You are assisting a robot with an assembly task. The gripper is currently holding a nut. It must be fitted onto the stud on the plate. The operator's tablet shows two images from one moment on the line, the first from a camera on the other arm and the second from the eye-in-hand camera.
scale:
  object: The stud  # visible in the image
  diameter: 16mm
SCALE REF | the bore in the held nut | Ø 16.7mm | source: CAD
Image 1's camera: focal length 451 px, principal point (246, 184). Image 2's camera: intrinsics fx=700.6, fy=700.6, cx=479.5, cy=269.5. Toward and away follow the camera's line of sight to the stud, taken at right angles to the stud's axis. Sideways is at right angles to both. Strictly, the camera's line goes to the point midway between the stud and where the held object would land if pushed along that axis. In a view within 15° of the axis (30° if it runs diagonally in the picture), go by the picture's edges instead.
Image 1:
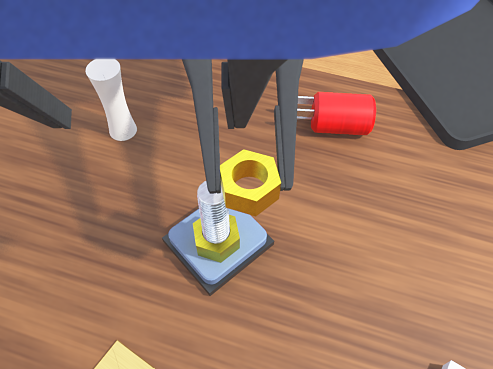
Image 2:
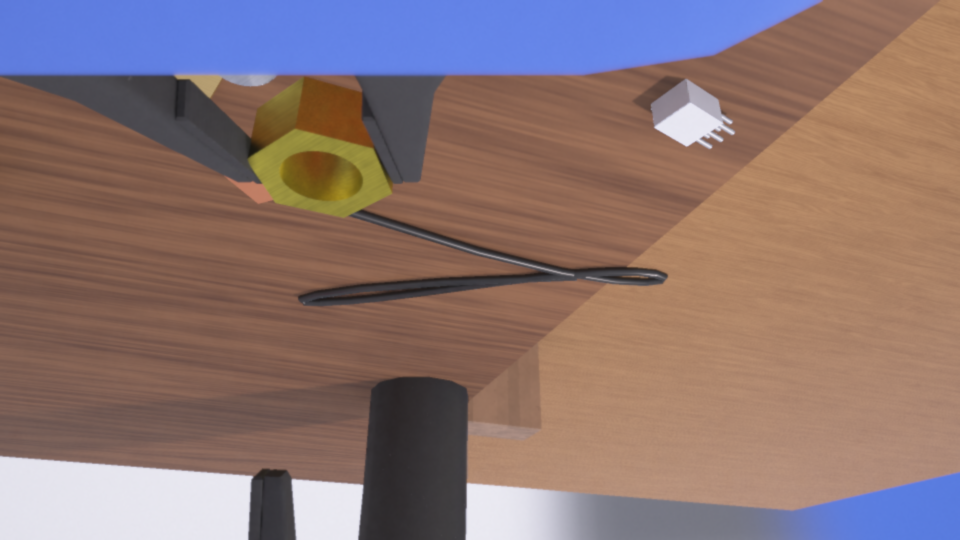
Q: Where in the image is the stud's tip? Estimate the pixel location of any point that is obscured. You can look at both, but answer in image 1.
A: (212, 191)
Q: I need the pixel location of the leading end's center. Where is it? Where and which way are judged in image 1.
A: (249, 190)
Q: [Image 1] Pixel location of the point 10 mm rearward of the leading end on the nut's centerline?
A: (249, 178)
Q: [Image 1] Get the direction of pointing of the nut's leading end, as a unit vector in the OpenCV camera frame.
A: [-0.01, 0.57, 0.82]
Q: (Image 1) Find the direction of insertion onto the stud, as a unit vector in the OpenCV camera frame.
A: [-0.01, 0.56, 0.83]
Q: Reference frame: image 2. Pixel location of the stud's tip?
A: (241, 61)
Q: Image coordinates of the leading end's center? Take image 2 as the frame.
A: (329, 125)
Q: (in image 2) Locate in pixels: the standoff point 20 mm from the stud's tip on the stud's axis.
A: (224, 136)
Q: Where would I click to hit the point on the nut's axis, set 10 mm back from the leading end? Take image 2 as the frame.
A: (323, 163)
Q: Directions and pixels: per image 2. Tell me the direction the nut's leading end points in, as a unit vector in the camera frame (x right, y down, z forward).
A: [0.00, -0.87, 0.50]
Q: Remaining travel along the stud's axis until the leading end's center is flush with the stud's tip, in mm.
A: 10.8 mm
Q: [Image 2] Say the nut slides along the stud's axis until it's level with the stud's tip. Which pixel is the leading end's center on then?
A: (334, 87)
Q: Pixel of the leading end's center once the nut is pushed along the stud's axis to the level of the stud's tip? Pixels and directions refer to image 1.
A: (249, 202)
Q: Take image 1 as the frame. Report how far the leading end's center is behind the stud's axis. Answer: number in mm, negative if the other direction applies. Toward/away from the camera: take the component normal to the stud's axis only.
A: -7.4
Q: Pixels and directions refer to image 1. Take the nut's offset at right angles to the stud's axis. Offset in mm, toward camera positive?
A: 7.4 mm
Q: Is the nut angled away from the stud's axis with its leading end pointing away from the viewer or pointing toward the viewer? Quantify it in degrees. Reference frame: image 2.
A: 1 deg away
